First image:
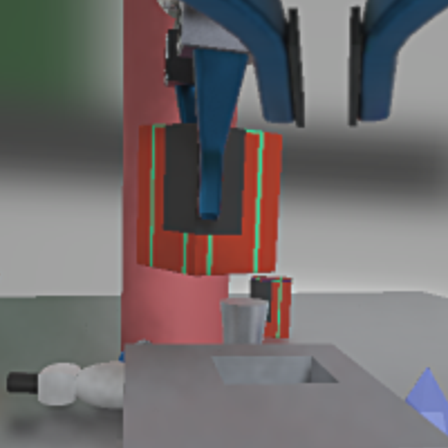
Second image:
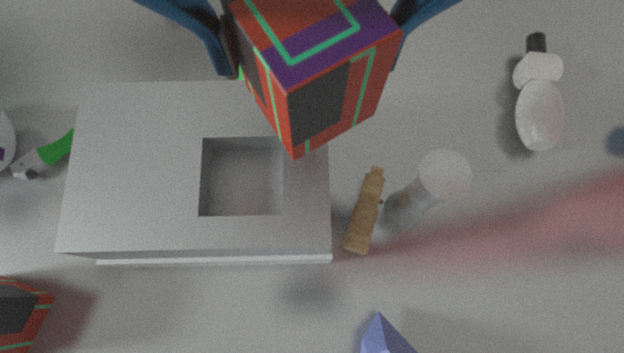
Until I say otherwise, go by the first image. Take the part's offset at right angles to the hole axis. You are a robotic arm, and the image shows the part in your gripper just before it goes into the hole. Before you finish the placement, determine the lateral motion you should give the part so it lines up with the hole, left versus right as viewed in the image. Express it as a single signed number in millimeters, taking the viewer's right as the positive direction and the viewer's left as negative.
+21.7 mm
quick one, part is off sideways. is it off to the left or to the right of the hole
to the left
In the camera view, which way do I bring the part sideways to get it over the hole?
To the right
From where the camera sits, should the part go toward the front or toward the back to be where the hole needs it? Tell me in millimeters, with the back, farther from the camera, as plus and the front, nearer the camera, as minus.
-24.6 mm
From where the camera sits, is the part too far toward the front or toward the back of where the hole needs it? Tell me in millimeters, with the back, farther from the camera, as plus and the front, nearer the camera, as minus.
+24.6 mm
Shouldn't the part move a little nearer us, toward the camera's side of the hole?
Yes
